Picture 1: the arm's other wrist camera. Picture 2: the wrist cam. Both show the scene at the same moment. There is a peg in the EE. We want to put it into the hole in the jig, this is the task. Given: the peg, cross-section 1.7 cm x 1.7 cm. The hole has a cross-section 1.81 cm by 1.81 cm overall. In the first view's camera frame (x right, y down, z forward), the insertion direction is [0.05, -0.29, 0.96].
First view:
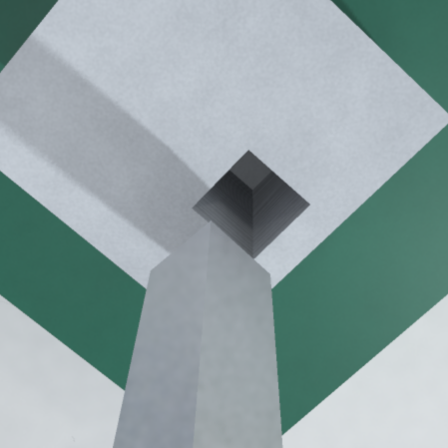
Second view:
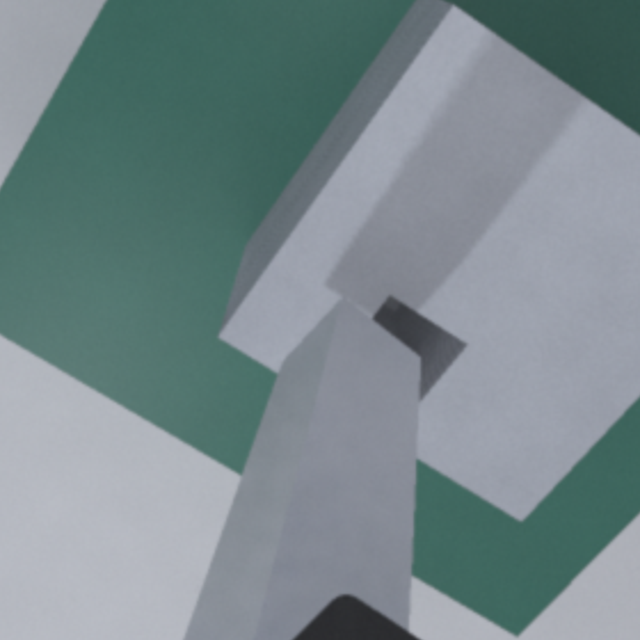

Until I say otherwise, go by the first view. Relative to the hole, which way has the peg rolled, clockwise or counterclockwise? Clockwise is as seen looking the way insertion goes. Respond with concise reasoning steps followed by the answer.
Across its tip, its midline runs from (180, 246) to (239, 297)
Matched to the hole, that would run from (178, 248) to (241, 296)
So it's rolled about 4° clockwise
=> Clockwise
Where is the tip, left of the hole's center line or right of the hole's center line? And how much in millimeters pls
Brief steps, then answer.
Tip at (210, 272), hole at (250, 206)
Gap along the axis ≈ 13.4 mm
Pushed straight in, it lands at (214, 243)
Its miss has a component of 34.1 px left
Scale that way ≈ 4.61 px/mm
Offset = 34.1 / 4.61 = 7.4 mm
=> 7.4 mm left
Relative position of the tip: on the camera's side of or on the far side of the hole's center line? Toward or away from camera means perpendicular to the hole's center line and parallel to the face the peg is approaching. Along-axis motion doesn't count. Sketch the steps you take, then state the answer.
The first view: tip at (210, 272), hole at (250, 206)
The second view: tip at (350, 359), hole at (401, 355)
Let g be the gap along the axis, d the offset away from the first view's camera, and s the offset to the right in the first view
s ≈ -7.4 mm
In the first view it looks 13.2 mm out along the axis: 0.38 g + 0.92 d + 0.06 s = 13.2
In the second view it looks -0.4 mm out along the axis: 0.5 g - 0.08 d + 0.86 s = -0.4
Solving: g = 13.4 mm, d = 9.3 mm
=> Far side
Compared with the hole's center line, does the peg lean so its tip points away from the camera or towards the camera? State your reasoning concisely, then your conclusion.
If it were straight, the peg would be seen about 28° from end-on
It's seen about 36° from end-on
Its tail end leans 36 - 28 = 8° away from the camera, so its tip points towards the camera
=> Towards
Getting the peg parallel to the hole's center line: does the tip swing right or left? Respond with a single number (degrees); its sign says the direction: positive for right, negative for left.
1
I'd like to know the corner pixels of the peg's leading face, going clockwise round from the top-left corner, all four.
(150, 270), (210, 220), (270, 274), (209, 320)
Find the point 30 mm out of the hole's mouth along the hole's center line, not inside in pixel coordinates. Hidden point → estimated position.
(250, 272)
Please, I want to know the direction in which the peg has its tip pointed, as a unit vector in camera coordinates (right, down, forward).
[0.03, -0.41, 0.91]
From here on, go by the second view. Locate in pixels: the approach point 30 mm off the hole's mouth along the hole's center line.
(417, 454)
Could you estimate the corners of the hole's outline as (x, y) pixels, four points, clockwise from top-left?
(389, 294), (468, 344), (411, 412), (335, 365)
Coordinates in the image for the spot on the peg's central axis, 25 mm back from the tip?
(331, 454)
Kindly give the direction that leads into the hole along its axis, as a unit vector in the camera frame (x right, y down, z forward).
[0.05, -0.29, 0.96]
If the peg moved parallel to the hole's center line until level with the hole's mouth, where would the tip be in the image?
(349, 322)
